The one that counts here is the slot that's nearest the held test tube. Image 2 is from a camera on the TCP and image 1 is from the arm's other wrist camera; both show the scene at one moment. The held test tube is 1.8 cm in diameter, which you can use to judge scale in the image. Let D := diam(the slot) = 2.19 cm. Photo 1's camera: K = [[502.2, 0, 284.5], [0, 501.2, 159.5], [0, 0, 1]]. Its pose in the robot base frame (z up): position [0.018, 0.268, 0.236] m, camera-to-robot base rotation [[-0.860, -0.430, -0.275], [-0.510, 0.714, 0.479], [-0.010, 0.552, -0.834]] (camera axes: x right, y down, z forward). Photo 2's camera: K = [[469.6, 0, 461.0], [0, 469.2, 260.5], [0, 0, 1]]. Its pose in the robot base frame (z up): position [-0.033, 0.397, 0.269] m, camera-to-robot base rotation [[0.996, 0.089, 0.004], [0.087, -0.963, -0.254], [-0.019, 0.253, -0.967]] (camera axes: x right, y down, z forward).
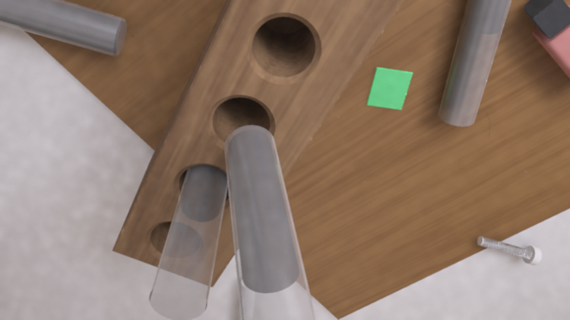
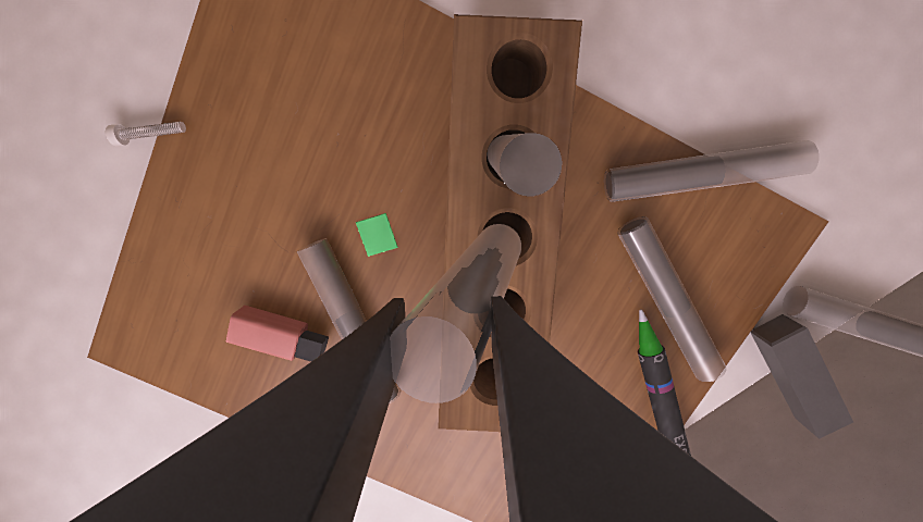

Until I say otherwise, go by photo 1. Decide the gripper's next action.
Tilt the held test tube's tail end 10° left and 3° towards the camera, pivoting on its leading end. Move the held test tube 4.1 mm left. Then push it straight in.
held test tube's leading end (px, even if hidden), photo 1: (249, 144)
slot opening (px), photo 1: (240, 125)
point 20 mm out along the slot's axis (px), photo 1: (236, 154)
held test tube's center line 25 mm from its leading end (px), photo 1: (257, 190)
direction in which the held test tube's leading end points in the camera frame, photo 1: [-0.15, -0.62, 0.77]
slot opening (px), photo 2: (507, 238)
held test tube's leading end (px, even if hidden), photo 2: (499, 245)
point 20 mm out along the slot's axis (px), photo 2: (511, 248)
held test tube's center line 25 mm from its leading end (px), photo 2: (490, 260)
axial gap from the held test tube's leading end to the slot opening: 11.4 mm
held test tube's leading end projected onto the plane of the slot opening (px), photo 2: (497, 239)
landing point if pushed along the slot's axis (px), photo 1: (251, 128)
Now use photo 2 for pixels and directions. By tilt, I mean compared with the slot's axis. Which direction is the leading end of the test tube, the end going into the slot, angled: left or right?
right
